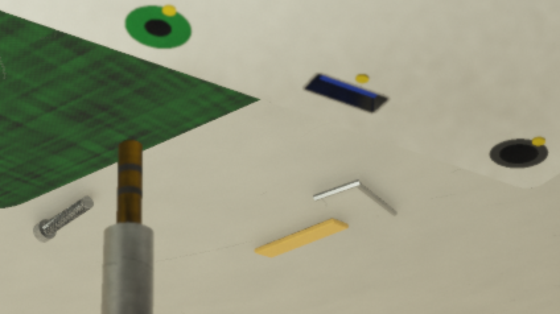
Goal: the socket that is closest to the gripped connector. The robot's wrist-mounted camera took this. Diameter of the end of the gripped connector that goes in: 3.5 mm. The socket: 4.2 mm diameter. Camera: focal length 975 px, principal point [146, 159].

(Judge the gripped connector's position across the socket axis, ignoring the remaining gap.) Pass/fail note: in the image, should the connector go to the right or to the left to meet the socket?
To the right

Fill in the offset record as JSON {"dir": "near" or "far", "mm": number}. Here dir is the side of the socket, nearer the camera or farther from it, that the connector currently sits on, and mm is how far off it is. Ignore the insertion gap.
{"dir": "far", "mm": 3.4}

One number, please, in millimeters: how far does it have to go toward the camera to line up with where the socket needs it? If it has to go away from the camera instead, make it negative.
+3.4 mm

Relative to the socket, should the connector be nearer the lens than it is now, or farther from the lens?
Nearer

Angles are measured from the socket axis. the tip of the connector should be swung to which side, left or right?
right

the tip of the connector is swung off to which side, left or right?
left
